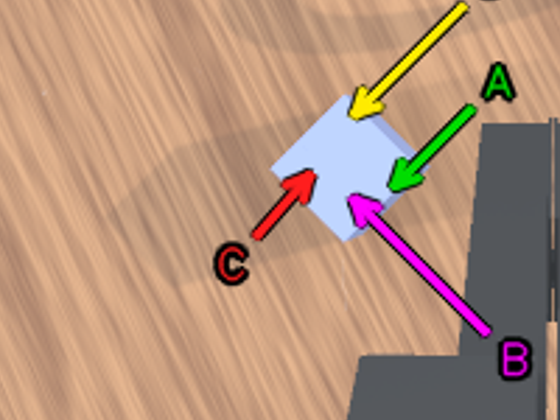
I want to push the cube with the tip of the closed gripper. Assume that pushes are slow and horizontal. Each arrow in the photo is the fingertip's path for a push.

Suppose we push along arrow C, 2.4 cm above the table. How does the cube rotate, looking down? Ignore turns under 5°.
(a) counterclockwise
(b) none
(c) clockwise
c
